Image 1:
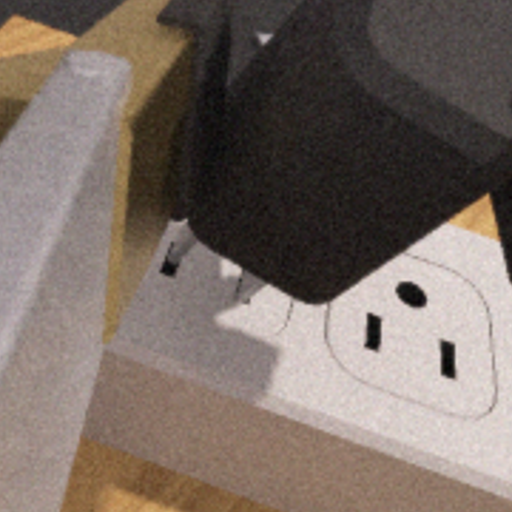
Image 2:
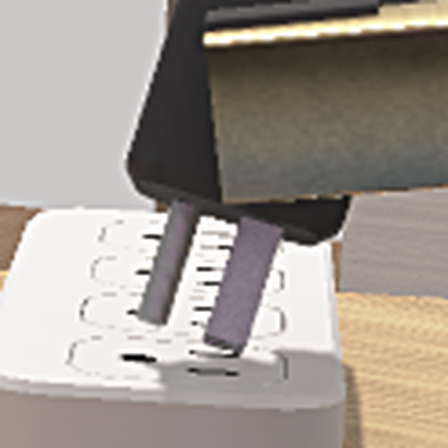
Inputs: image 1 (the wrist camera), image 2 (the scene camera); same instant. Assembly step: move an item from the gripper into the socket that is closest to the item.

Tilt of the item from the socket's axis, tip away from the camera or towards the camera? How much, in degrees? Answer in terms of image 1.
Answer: Away, 14°

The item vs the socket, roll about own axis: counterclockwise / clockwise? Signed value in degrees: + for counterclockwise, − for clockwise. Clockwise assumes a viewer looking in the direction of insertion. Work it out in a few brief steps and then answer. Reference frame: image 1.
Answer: Across its tip, its midline runs from (183, 218) to (255, 261)
Matched to the socket, that would run from (183, 218) to (255, 261)
So it's rolled about 0°
Answer: 0

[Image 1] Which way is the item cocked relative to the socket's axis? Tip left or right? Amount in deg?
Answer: Left, 16°

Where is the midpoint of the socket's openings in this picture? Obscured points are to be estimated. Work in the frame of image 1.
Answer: (216, 250)

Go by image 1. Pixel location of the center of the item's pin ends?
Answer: (220, 239)

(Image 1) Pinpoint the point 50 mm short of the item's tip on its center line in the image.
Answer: (392, 80)

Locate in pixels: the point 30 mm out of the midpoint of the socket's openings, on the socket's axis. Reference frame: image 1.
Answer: (265, 112)

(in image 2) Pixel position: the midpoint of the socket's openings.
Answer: (178, 360)

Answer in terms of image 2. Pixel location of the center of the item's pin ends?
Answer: (189, 335)

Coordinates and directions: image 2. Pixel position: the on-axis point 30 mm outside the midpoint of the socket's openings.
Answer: (190, 157)

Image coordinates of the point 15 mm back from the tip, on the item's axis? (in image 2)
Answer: (220, 238)

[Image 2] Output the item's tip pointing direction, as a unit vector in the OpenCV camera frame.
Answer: [-0.30, 0.95, -0.06]

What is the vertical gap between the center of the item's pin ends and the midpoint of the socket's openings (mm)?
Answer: 3.8 mm

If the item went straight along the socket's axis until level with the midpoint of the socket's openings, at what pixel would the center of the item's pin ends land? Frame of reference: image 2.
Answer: (187, 361)

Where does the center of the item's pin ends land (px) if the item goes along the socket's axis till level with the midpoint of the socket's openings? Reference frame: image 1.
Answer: (214, 256)
